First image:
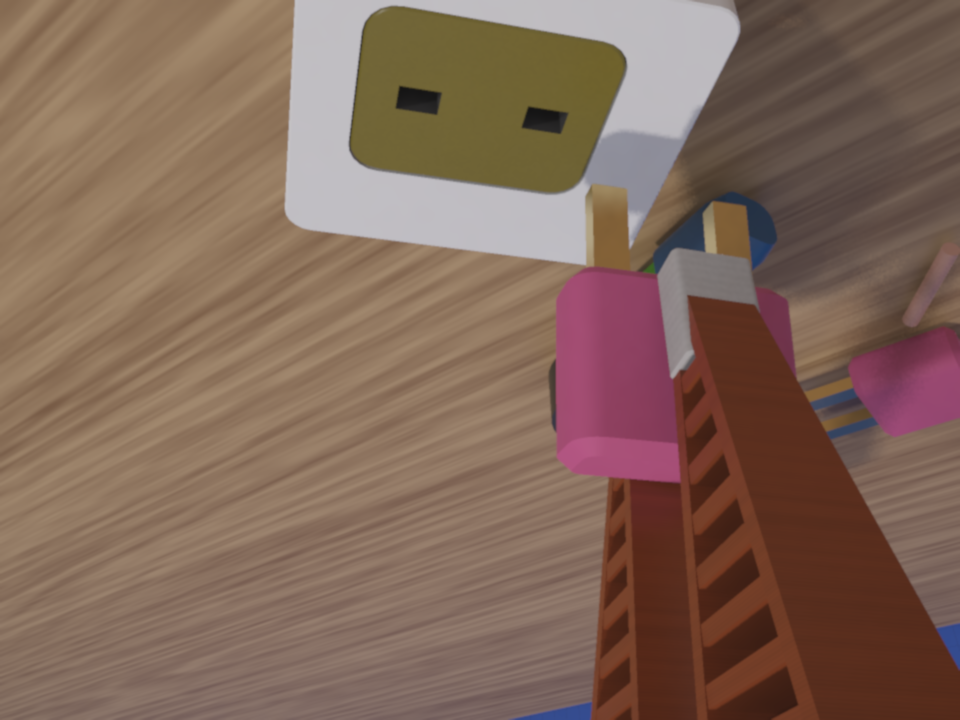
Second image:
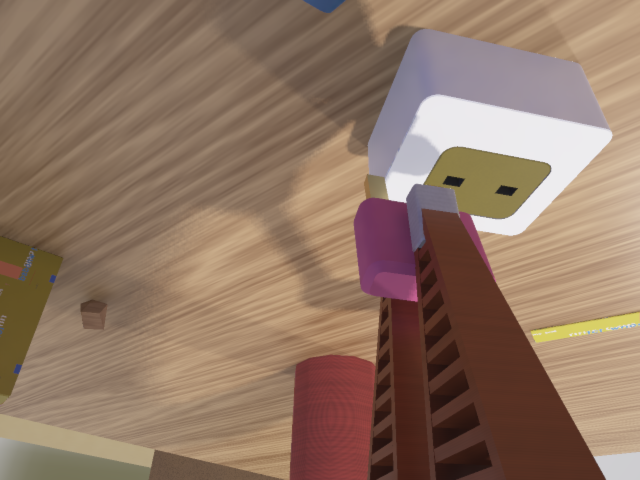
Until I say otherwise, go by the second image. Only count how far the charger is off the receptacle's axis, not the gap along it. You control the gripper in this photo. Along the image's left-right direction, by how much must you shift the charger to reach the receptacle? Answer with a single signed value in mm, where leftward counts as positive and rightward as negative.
-26.8 mm

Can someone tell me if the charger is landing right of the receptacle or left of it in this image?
It's landing left of it.

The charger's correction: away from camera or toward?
Away from the camera.

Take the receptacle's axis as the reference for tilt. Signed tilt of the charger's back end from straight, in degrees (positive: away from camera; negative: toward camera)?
-10°

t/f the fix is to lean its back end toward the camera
false

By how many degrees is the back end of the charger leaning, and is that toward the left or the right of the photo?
6°, toward the right.
